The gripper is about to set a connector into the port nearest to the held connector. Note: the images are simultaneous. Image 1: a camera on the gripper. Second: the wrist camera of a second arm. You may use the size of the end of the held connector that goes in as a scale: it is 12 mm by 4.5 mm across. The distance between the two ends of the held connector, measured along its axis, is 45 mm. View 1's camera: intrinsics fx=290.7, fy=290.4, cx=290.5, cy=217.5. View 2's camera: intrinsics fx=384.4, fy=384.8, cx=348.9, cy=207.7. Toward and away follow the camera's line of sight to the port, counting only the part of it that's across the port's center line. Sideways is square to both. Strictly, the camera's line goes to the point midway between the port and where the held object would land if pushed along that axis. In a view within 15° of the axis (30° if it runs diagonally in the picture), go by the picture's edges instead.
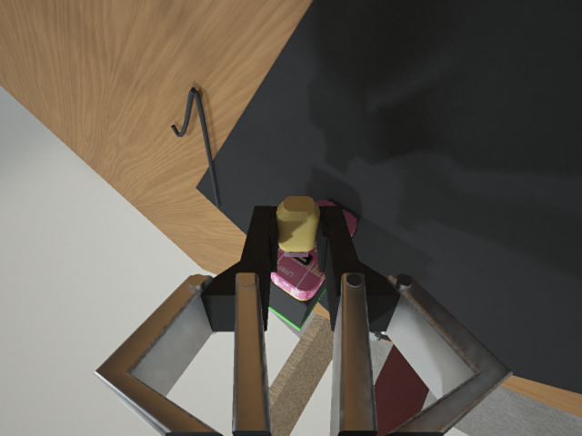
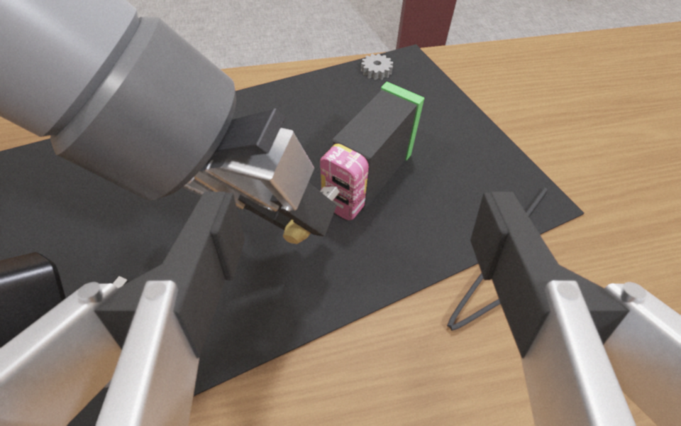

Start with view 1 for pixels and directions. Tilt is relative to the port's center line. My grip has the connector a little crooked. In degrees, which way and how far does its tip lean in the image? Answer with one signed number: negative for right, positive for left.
-2°
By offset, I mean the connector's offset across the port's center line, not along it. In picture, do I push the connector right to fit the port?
Yes
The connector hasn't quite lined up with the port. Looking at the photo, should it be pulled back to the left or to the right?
It should be pulled back to the right.
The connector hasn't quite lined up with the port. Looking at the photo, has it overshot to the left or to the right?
It has overshot to the left.
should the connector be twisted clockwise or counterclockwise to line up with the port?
clockwise
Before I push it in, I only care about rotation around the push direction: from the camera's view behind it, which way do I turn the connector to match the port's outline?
Clockwise
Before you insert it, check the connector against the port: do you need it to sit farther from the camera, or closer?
Farther
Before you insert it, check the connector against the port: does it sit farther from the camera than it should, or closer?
Closer
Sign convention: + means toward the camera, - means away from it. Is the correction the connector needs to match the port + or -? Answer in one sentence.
The correction is -.
